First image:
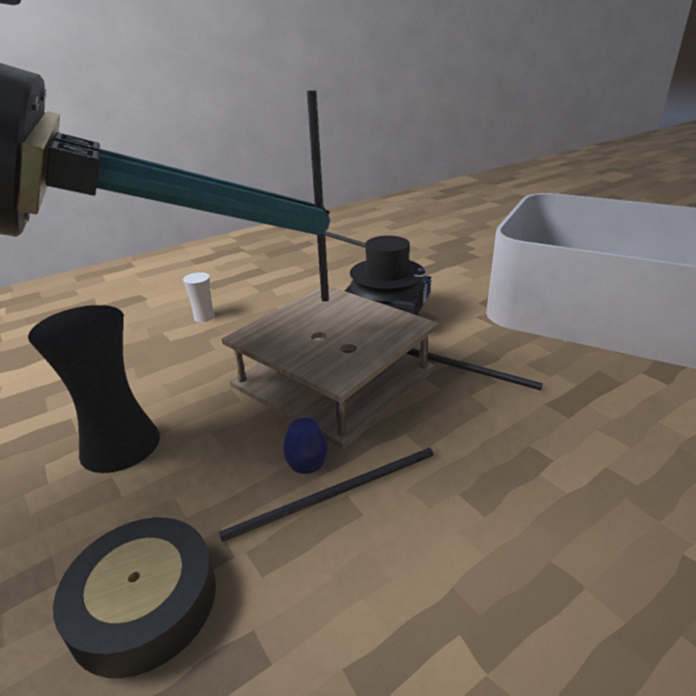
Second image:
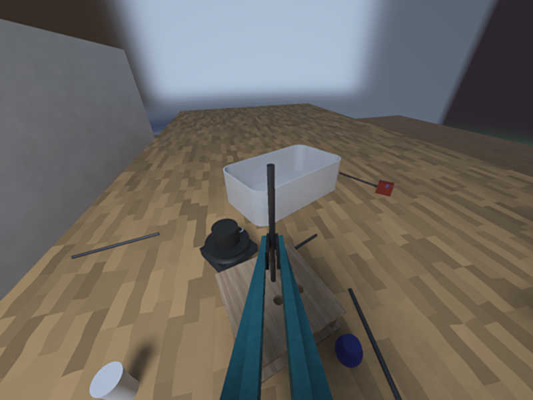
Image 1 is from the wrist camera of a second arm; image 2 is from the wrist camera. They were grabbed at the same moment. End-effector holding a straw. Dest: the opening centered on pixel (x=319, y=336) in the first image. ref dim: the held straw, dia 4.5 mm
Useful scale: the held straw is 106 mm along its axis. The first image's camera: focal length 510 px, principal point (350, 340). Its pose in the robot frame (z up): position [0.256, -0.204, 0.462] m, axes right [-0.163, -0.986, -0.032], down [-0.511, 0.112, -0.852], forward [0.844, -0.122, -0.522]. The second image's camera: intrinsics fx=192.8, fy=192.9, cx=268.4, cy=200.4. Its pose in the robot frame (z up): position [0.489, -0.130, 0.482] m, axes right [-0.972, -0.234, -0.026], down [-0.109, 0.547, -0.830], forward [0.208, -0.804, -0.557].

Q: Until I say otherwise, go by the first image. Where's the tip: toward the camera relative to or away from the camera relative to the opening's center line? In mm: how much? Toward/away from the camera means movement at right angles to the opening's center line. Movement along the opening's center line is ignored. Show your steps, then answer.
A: The first image: tip at (325, 299), opening at (319, 336)
The second image: tip at (273, 280), opening at (278, 300)
Let g be the gap along the axis, d the offset away from the first image's camera, and s the offset to the right in the first image
s ≈ 4.9 mm
In the first image it looks 20.1 mm out along the axis: 0.86 g + 0.51 d - 0.01 s = 20.1
In the second image it looks -4.6 mm across the axis (right is positive): -0.96 d + 0.27 s = -4.6
Solving: g = 19.8 mm, d = 6.2 mm
Answer: away, 6.2 mm
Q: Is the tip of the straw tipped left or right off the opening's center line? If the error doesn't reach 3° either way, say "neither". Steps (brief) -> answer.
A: Tip at (325, 299)
50 mm back along its center line: (319, 212)
If it were straight, that would be at (319, 212)
The difference has a component of 0.0 px right
At about 1.96 px/mm, that's 0.0 / 1.96 = 0.0 mm
Its rear end leans asin(0.0 / 50) = 0° that way
Answer: neither
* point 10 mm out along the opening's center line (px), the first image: (317, 321)
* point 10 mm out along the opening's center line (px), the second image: (278, 293)
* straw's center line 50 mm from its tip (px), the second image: (272, 238)
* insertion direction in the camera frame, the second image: [0.03, 0.83, 0.56]
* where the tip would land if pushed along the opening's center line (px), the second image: (273, 293)
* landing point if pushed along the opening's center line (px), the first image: (327, 330)
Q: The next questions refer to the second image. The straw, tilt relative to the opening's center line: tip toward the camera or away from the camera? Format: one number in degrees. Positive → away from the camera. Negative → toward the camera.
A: 0
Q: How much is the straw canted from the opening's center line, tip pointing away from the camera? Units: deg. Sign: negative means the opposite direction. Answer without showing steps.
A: 0
